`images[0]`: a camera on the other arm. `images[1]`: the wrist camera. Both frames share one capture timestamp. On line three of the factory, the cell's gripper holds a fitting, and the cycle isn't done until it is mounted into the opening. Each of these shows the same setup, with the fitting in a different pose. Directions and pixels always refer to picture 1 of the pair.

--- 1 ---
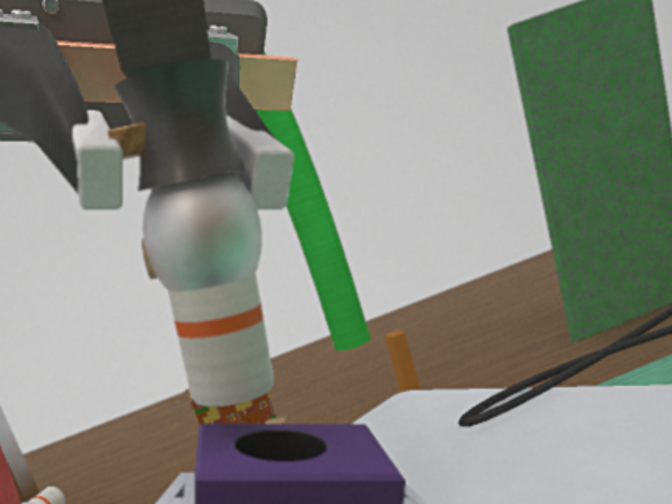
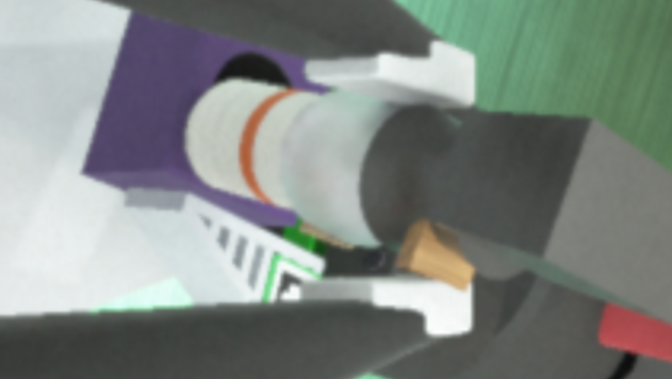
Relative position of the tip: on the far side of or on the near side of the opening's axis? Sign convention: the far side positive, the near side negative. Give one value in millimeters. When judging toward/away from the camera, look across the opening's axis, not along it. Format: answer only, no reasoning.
9

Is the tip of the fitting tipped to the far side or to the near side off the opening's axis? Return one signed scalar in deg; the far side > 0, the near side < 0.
3

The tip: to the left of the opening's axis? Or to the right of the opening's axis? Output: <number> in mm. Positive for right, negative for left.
-10

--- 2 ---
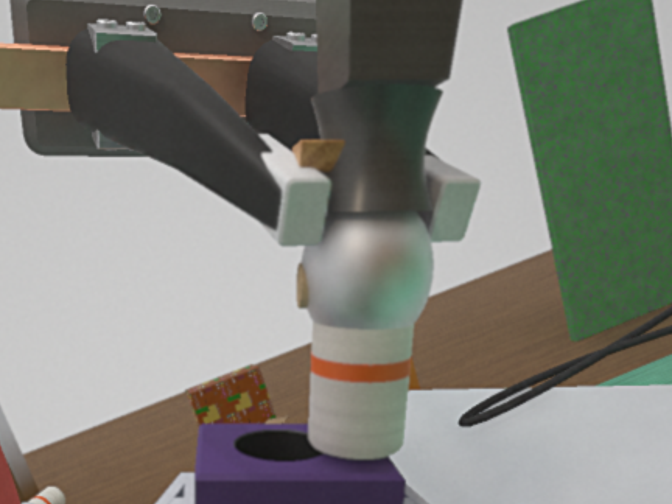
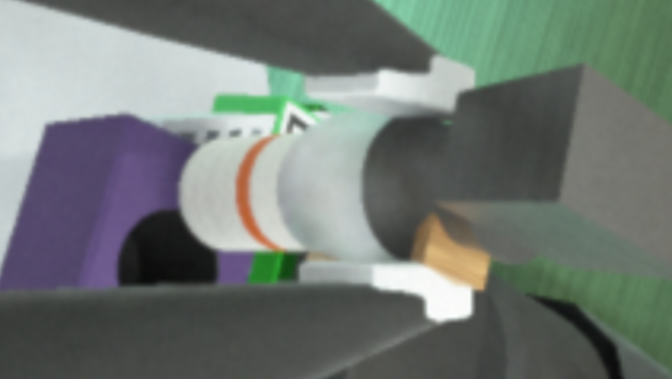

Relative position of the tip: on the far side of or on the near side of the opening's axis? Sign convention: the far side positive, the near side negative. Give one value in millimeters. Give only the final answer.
-2

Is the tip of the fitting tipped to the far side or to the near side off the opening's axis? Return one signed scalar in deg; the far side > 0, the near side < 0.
0

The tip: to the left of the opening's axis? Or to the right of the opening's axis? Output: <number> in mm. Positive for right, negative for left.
15

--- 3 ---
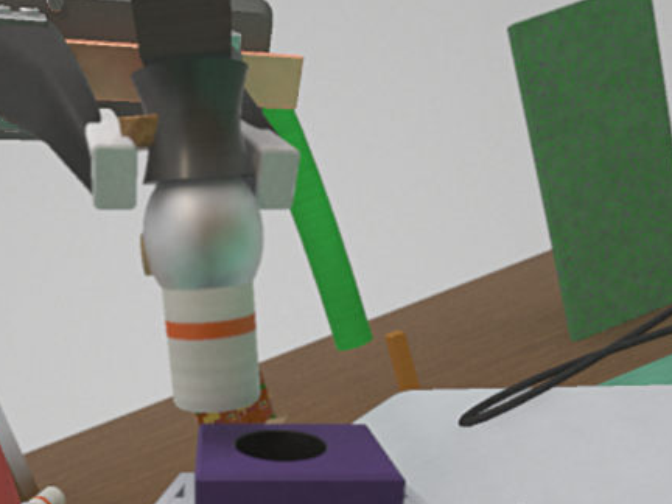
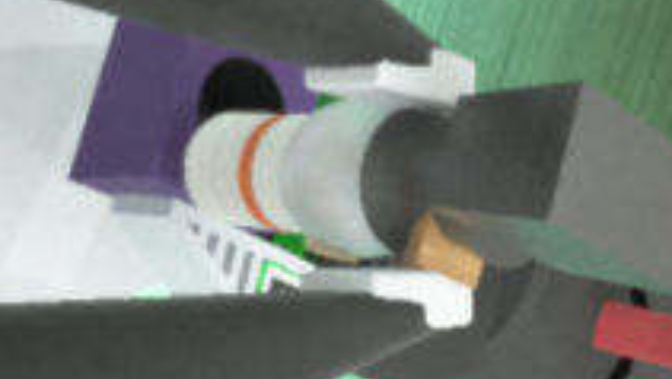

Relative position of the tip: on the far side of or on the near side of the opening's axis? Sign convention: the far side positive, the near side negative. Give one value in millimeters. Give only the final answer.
5

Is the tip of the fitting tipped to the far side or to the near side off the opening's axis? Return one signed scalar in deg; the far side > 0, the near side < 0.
0

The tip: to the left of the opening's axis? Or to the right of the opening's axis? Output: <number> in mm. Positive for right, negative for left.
-14

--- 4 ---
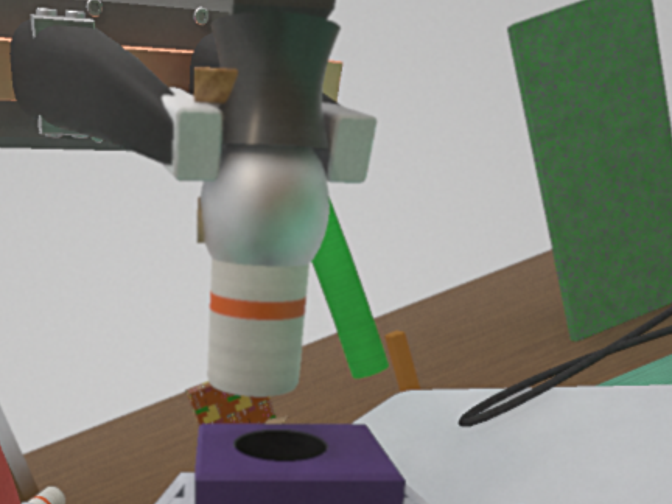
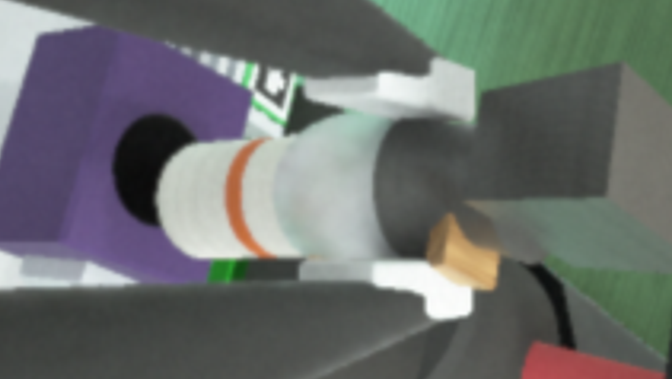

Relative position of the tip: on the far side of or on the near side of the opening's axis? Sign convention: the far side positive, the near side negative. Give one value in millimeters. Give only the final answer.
0

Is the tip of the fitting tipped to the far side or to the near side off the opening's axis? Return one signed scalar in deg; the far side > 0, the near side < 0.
3

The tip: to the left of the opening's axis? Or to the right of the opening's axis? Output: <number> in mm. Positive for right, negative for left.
-6

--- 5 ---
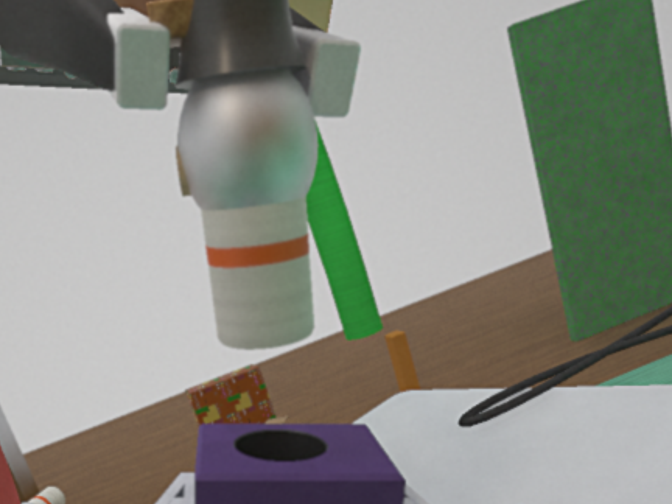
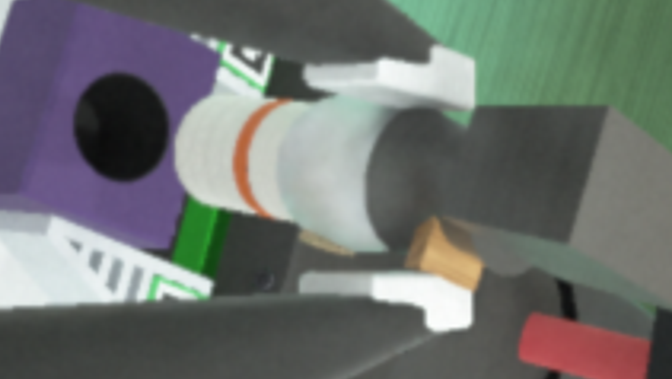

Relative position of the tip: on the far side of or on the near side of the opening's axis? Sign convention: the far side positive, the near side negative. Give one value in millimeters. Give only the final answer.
-4

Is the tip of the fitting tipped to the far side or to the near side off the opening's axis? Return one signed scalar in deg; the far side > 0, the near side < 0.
5

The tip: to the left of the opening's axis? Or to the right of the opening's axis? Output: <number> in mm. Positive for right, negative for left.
-3
